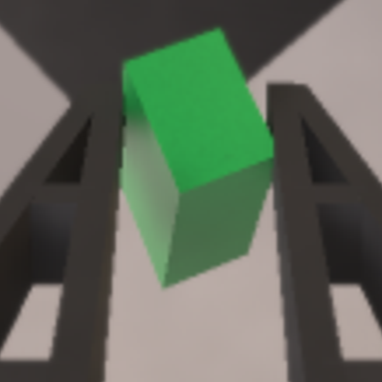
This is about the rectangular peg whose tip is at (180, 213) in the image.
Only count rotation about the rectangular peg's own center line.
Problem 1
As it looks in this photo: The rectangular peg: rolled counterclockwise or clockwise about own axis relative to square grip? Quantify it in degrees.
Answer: counterclockwise, 23°
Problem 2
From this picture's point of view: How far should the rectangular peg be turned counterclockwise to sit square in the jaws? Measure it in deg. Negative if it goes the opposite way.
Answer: -23
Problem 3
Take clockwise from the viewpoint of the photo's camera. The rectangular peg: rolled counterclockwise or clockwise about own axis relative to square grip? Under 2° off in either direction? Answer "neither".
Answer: counterclockwise
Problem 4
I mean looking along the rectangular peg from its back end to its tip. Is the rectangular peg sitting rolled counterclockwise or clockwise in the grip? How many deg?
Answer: counterclockwise, 23°
